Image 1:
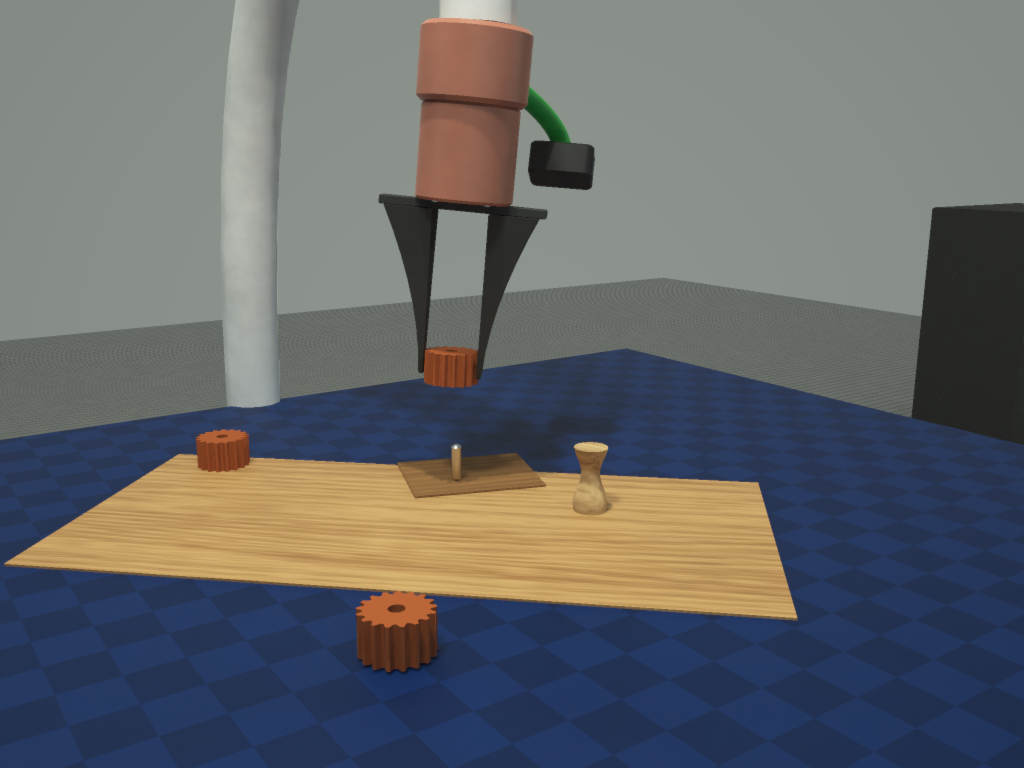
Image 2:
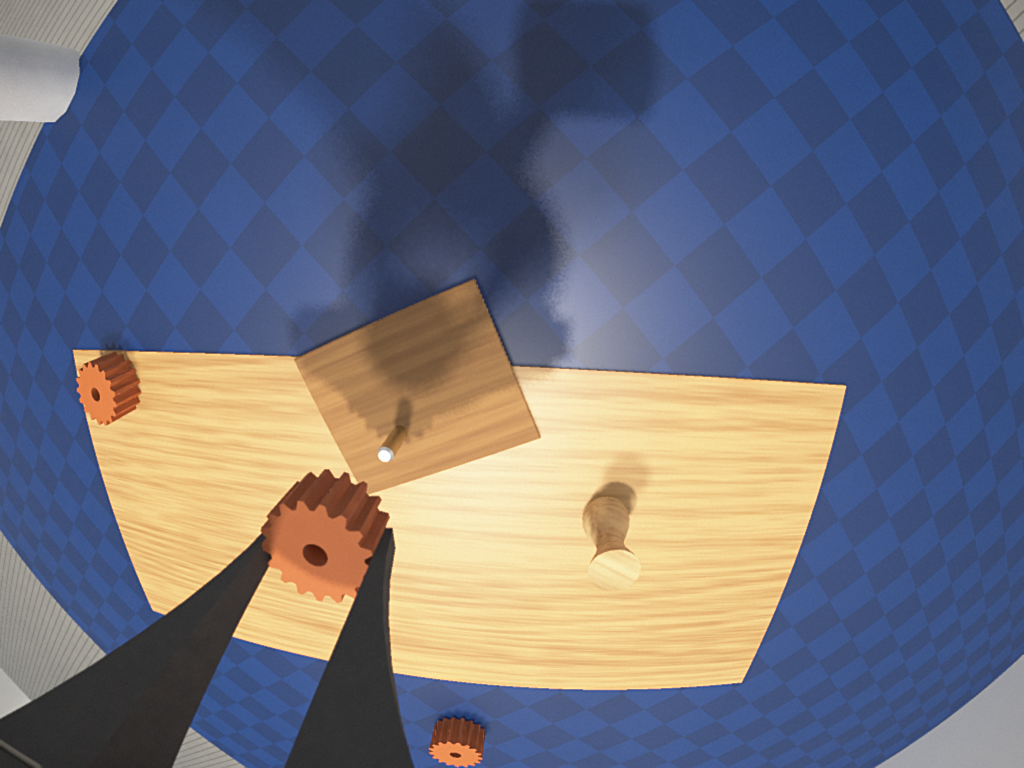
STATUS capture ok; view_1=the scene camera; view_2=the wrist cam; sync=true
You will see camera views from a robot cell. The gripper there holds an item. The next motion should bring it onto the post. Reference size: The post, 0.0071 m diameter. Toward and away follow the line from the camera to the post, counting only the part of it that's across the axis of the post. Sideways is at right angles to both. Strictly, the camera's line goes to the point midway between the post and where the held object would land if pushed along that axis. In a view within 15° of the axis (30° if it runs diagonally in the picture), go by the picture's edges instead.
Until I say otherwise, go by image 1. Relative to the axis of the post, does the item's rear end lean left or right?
Right
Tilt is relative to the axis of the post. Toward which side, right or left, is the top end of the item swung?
right
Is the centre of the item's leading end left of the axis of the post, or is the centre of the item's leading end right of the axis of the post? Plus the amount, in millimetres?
Left, 3.1 mm
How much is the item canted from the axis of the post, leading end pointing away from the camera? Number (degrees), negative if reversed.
-2
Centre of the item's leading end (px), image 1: (450, 382)
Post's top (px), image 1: (456, 445)
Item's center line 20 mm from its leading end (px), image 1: (451, 353)
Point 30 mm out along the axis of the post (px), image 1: (455, 403)
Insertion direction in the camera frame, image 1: [0.00, 0.97, 0.23]
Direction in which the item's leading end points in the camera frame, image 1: [-0.05, 0.98, 0.20]
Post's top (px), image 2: (384, 456)
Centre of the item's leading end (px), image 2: (338, 518)
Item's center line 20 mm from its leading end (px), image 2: (317, 552)
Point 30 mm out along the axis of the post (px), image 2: (360, 492)
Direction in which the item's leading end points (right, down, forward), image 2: [0.03, -0.28, 0.96]
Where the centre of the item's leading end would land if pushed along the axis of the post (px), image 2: (378, 459)
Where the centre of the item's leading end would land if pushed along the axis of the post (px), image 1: (451, 445)
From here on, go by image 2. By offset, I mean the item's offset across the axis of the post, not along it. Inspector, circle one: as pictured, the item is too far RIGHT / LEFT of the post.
Left
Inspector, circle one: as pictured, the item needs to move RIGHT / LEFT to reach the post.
Right
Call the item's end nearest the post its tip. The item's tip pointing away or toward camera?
away
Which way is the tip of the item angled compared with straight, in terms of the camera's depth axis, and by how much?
Away from the camera, 3°
